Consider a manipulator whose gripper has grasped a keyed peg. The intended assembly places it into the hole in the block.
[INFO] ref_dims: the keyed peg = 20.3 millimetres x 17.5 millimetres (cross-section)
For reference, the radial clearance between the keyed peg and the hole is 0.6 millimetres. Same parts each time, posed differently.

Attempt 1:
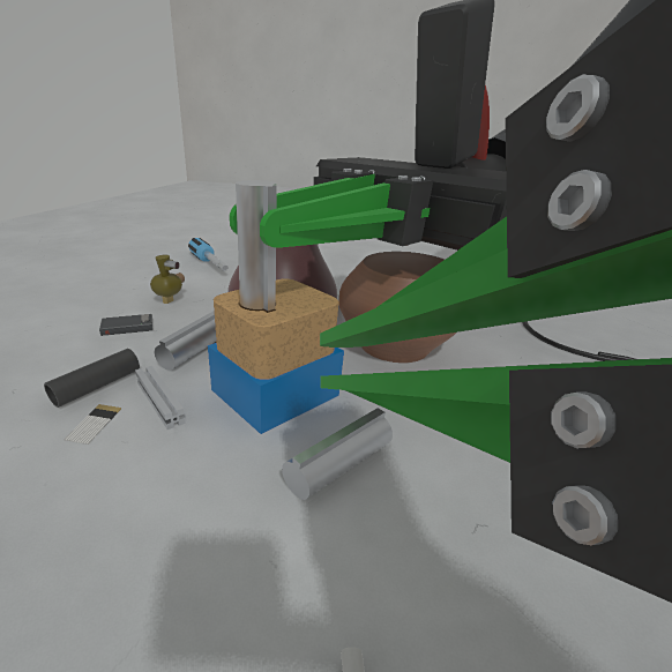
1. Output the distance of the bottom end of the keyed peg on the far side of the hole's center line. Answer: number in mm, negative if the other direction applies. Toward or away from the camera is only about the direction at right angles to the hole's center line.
0
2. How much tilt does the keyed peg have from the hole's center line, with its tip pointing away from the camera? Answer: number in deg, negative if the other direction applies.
0
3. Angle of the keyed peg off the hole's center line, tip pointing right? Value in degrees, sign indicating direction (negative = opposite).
0
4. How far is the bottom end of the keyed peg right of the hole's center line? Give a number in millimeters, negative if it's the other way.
0
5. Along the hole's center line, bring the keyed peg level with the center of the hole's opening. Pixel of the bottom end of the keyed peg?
(257, 303)

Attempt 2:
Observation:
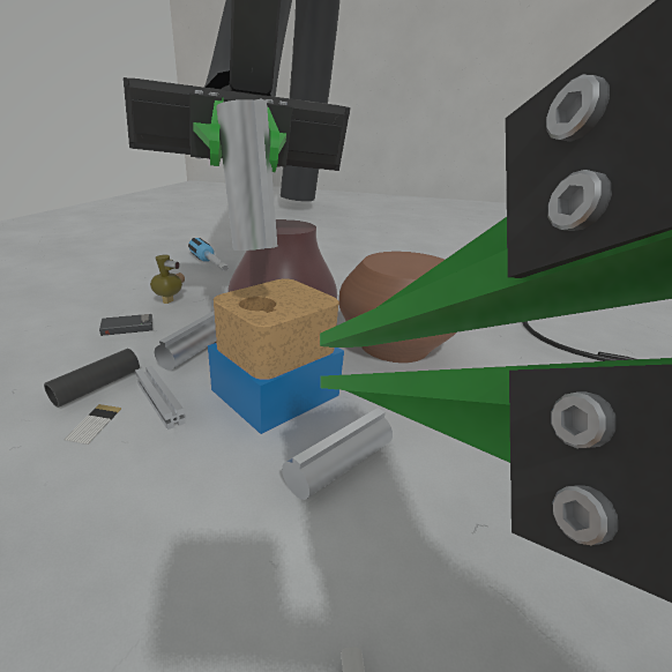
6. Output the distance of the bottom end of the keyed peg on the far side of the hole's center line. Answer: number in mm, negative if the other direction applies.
-5
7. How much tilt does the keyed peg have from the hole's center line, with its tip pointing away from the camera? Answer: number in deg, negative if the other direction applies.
-9
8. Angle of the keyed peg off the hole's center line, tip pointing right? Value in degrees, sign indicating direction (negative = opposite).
+5
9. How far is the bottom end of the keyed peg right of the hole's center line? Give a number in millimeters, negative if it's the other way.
-2
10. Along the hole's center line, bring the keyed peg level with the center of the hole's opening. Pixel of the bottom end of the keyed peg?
(253, 307)

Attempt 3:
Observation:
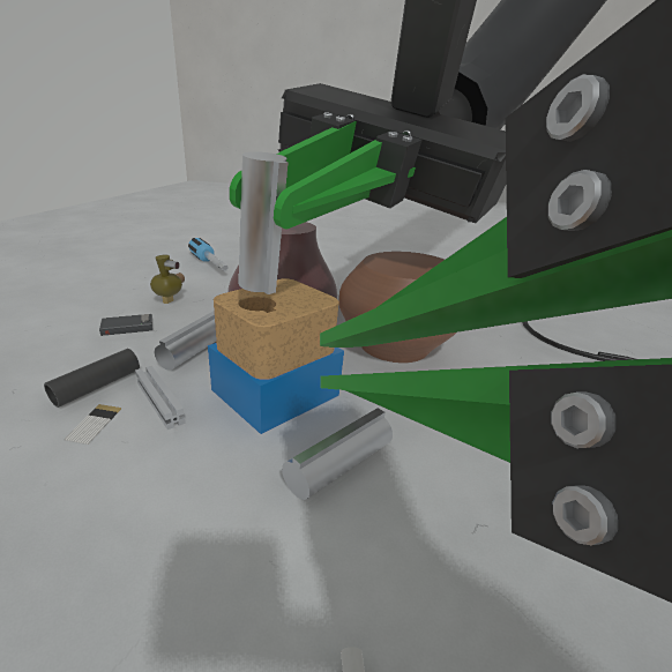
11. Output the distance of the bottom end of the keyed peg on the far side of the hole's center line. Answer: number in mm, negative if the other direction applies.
-4
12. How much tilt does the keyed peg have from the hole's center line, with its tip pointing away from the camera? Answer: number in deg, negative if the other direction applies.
+6
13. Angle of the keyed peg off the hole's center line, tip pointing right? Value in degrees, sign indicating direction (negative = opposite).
-4
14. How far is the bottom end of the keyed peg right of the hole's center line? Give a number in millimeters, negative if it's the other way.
0
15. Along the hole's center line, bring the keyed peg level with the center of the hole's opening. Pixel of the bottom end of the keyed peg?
(257, 306)

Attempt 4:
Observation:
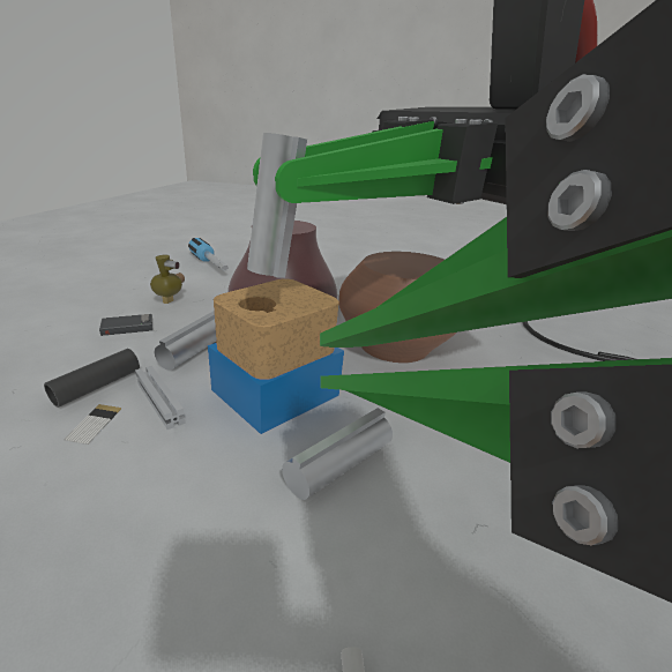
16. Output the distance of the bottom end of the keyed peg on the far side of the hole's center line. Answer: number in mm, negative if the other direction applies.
-5
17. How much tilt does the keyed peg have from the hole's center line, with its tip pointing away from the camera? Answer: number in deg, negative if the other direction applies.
-6
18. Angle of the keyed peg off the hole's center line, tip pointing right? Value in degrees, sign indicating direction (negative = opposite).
-8
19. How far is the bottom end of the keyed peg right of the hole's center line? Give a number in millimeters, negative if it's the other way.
+4
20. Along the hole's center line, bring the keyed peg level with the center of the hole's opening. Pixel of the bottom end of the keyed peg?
(265, 307)

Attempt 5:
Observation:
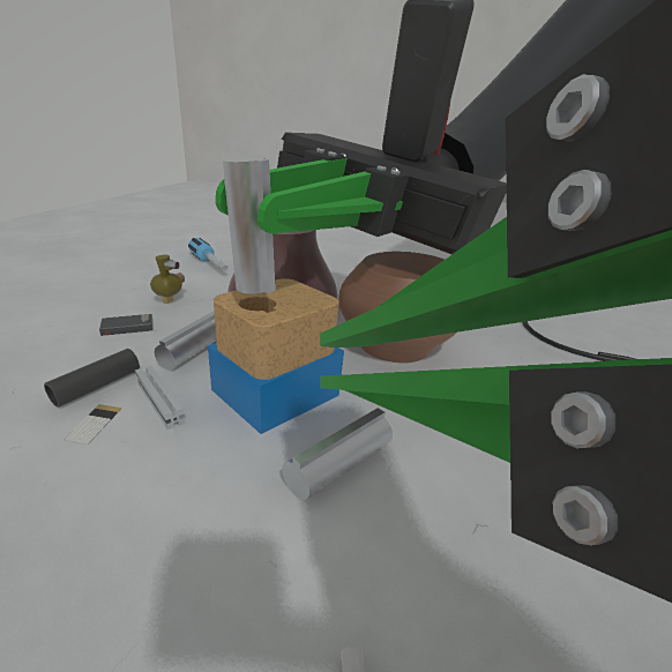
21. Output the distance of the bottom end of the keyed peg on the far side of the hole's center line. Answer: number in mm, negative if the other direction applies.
-3
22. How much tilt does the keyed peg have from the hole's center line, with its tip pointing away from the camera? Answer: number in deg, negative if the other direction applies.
+2
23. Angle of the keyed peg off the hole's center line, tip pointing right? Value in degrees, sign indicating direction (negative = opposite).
+3
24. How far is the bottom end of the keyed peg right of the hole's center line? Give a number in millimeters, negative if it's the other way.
-2
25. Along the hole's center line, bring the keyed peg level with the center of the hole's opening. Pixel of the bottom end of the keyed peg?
(254, 305)
